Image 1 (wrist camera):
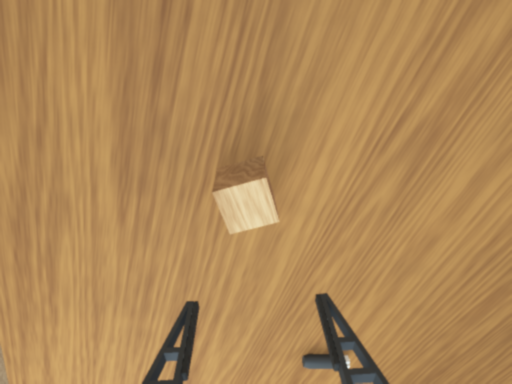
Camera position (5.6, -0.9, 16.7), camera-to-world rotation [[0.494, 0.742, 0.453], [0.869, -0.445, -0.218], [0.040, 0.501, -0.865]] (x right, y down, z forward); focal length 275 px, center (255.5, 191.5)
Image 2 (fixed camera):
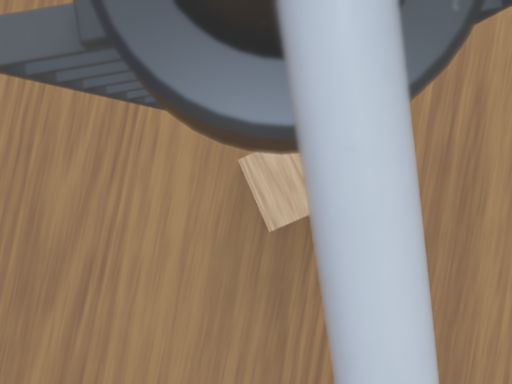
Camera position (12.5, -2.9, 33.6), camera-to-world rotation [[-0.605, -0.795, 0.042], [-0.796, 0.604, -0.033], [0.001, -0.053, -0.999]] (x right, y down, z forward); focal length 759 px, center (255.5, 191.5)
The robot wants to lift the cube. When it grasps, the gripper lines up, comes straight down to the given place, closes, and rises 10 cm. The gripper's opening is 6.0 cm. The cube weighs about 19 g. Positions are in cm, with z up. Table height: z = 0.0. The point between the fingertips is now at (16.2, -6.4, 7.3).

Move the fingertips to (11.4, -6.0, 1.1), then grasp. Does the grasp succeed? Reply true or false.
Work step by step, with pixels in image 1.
Open fingertips: (173, 174) and (269, 169)
Their height above the table: 1.1 cm
Way in: clear.
The fingers overlap it by 2.1 cm from their tips.
They only catch its edge, so the first finger pushes it aside.
Answer: false
